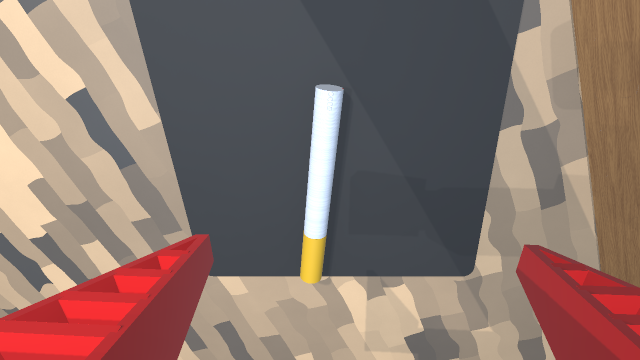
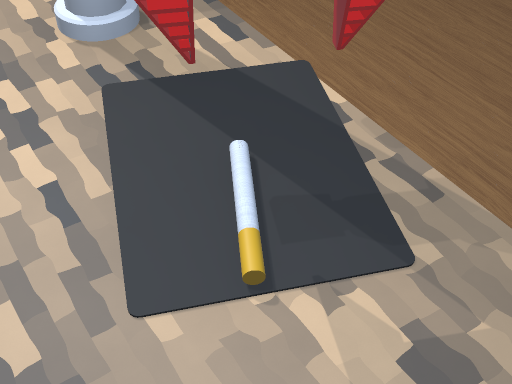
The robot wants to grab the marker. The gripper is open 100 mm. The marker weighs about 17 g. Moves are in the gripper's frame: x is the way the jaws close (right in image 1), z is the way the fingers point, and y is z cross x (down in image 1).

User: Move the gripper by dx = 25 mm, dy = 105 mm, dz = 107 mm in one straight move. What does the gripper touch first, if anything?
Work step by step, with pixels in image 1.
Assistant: Path of the gripper's tip: (361, 253) to (382, 274)
Height above the table: 117 mm to 10 mm
After 143 mm, a finger hits the marker at (310, 277).
Answer: The marker
